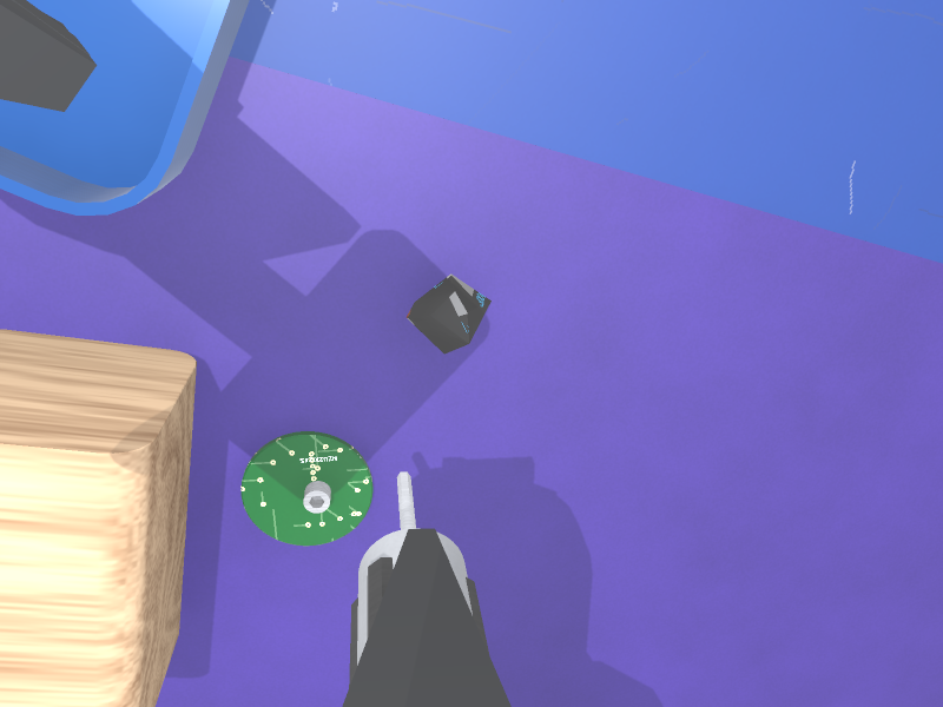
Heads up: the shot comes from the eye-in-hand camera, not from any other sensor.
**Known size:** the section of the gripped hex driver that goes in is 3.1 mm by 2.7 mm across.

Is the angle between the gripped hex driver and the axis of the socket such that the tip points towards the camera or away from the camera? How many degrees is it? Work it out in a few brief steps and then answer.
If it were straight, the gripped hex driver would be seen about 31° from end-on
It's seen about 31° from end-on
Its back end leans 31 - 31 = 0°
So: 0°
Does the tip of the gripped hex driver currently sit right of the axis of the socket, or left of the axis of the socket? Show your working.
Tip at (403, 476), socket at (316, 502)
Gap along the axis ≈ 20.1 mm
Pushed straight in, it lands at (400, 434)
Its miss has a component of 81.8 px right
Scale that way ≈ 4.04 px/mm
Offset = 81.8 / 4.04 = 20.2 mm
So: right
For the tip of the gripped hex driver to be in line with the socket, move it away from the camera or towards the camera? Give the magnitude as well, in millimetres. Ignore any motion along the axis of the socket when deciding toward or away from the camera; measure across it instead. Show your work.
Tip at (403, 476), socket at (316, 502)
Gap along the axis ≈ 20.1 mm
Pushed straight in, it lands at (400, 434)
Its miss has a component of 67.6 px towards the camera
Scale that way ≈ 3.49 px/mm
Offset = 67.6 / 3.49 = 19.4 mm
So: 19.4 mm away
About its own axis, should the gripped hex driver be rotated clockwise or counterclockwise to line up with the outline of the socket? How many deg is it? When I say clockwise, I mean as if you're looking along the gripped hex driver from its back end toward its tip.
0°
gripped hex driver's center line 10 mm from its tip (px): (405, 501)
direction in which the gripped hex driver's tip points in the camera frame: [-0.13, -0.37, 0.92]
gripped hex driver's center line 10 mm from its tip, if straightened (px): (405, 501)
